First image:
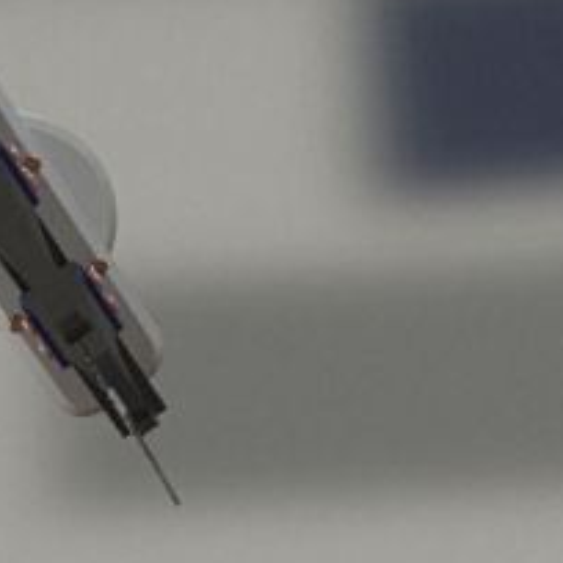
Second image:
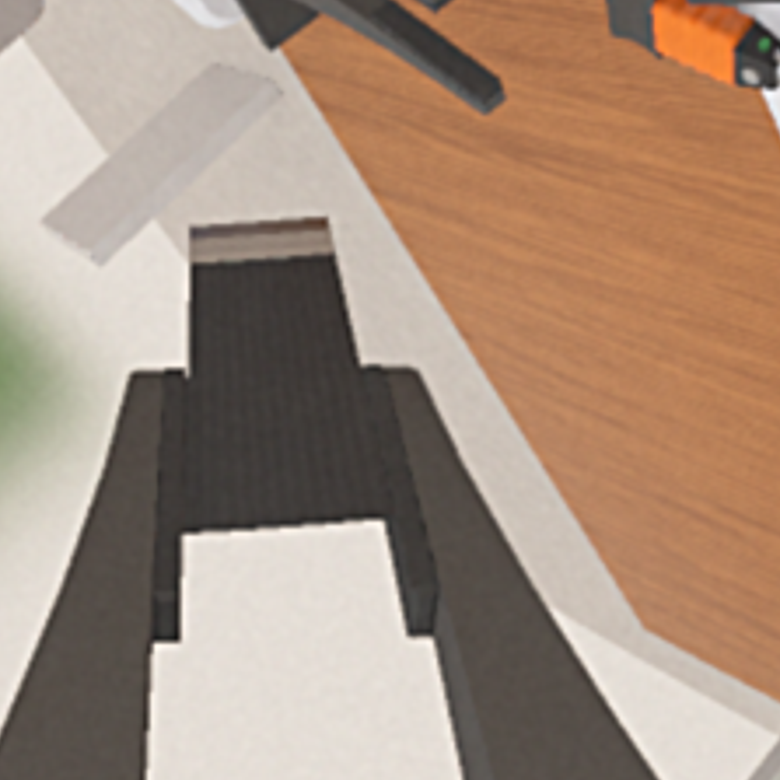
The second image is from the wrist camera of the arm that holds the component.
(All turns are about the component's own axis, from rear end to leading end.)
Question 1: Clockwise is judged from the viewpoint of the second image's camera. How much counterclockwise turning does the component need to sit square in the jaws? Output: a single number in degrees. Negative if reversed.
-4
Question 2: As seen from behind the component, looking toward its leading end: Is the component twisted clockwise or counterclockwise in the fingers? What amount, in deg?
4° counterclockwise
